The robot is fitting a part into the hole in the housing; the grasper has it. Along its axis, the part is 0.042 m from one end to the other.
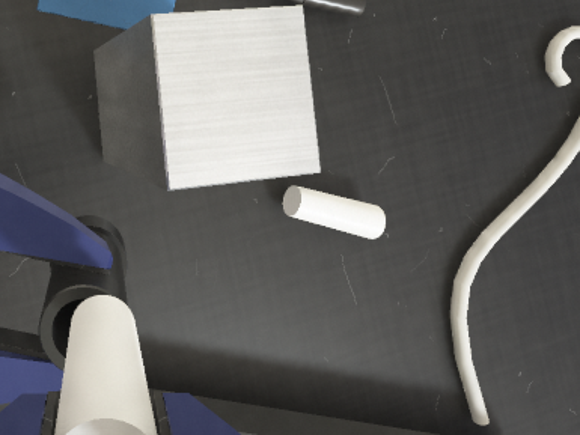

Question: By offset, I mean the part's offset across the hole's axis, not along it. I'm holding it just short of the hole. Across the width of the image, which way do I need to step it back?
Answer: To the left.
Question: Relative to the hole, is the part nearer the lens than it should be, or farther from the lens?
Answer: Nearer
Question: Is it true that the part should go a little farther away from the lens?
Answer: Yes
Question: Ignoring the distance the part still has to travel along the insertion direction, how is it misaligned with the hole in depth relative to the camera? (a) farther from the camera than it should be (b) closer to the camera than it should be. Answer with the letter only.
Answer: b
